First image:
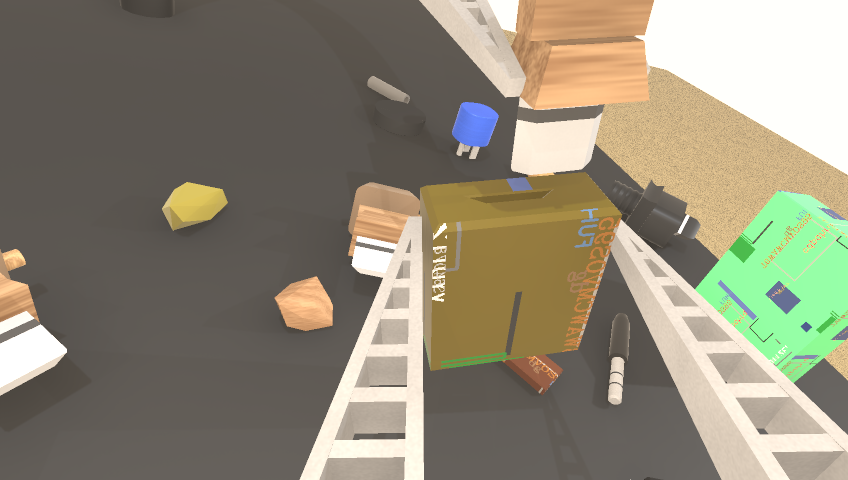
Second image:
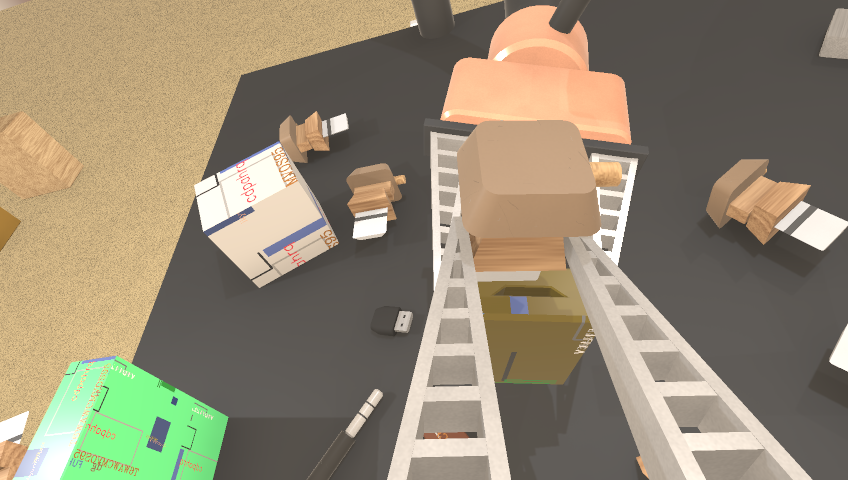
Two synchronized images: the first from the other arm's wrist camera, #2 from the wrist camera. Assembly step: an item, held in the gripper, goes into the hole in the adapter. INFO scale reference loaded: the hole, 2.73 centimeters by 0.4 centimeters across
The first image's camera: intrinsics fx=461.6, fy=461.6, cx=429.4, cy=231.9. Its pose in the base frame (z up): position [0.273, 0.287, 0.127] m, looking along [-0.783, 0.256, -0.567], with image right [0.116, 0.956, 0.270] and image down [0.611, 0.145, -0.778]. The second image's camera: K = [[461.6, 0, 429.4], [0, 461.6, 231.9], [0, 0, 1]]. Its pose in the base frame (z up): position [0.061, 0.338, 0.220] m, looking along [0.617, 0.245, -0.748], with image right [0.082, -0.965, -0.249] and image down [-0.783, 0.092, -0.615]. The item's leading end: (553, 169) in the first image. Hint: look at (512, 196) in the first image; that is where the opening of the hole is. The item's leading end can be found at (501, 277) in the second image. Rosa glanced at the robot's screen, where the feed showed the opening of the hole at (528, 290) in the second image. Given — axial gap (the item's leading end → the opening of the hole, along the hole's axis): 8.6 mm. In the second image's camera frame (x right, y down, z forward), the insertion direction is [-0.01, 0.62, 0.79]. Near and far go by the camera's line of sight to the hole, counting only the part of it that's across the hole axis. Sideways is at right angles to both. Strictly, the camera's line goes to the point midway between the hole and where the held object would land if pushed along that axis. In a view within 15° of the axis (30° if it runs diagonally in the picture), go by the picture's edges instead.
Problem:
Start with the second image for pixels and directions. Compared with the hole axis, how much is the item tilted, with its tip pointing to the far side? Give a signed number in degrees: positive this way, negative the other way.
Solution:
1
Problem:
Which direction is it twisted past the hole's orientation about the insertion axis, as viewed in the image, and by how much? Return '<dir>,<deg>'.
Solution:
counterclockwise,3
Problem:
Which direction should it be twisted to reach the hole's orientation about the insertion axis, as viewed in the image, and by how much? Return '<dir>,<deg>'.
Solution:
clockwise,3
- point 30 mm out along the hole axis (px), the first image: (525, 102)
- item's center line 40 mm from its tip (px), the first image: (580, 27)
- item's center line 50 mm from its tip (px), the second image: (524, 186)
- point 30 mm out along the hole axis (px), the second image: (544, 244)
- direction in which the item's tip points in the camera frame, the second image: [-0.01, 0.60, 0.80]
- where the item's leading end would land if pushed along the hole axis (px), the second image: (498, 289)
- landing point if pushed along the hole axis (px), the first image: (548, 193)
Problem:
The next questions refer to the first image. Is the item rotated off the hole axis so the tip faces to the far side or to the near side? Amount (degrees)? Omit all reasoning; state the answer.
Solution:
near side, 1°
